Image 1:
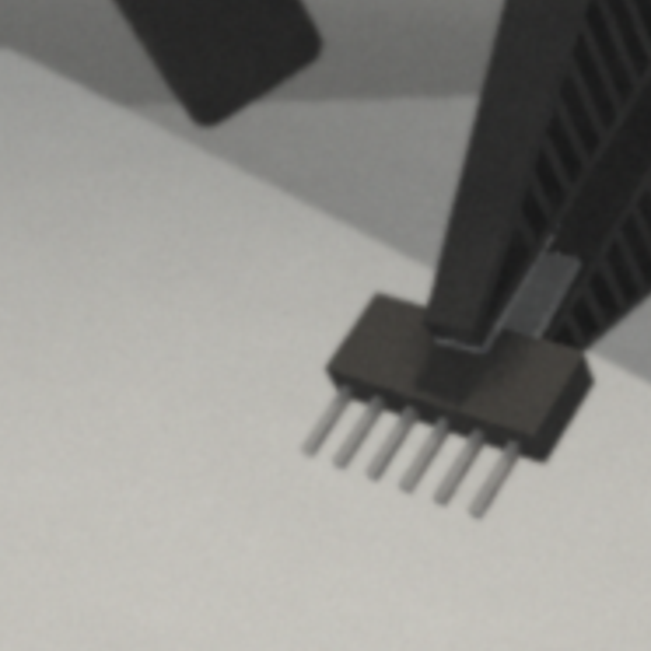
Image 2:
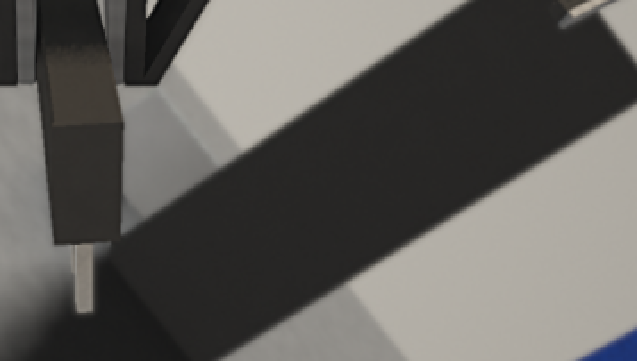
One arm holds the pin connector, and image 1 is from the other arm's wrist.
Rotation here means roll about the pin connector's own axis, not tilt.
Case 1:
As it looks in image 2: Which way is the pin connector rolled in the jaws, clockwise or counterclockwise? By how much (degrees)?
Counterclockwise, 5°
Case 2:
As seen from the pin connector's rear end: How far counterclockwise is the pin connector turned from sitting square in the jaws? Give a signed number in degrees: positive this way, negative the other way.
5
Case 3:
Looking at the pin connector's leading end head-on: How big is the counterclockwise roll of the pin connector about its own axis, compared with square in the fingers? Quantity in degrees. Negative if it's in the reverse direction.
-5
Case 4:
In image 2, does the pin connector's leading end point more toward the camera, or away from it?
Away
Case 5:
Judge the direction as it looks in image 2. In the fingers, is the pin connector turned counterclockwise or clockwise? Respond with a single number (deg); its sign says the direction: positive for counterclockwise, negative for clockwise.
5
